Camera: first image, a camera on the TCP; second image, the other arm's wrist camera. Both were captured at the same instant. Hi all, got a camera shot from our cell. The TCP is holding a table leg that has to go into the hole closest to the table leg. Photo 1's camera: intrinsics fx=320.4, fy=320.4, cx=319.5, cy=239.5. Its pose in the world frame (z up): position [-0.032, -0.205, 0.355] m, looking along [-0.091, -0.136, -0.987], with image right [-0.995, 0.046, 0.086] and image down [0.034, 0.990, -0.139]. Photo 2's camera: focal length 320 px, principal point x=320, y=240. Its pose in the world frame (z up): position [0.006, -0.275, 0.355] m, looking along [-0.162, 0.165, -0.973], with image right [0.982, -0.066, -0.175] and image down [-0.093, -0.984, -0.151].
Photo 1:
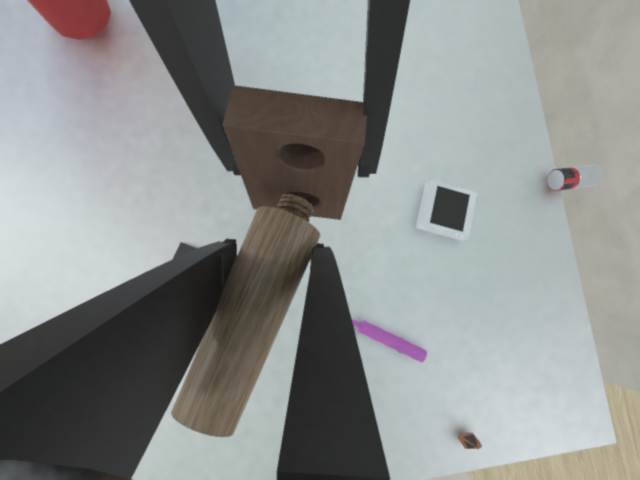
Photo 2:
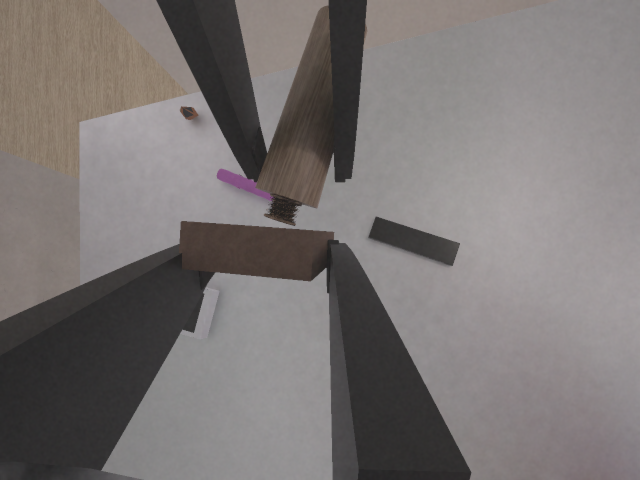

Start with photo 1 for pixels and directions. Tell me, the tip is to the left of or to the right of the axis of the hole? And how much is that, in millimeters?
1.6 mm left
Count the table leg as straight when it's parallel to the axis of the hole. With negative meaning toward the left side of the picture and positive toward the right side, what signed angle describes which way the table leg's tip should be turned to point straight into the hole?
-14°
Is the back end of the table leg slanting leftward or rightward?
It slants leftward.
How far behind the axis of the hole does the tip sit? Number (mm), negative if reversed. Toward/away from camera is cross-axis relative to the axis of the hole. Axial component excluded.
-4.3
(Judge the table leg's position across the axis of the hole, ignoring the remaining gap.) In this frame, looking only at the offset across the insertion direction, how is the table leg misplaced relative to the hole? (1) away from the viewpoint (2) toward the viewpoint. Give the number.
2
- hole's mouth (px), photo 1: x=301, y=201
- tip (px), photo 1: x=297, y=203
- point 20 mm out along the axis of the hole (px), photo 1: x=295, y=242
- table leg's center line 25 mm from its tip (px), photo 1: x=275, y=253
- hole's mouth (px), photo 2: x=278, y=227
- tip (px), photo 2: x=279, y=221
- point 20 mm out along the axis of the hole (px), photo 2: x=281, y=185
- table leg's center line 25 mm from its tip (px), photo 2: x=296, y=168
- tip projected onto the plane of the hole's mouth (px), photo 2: x=278, y=227
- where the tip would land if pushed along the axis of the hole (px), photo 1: x=298, y=196
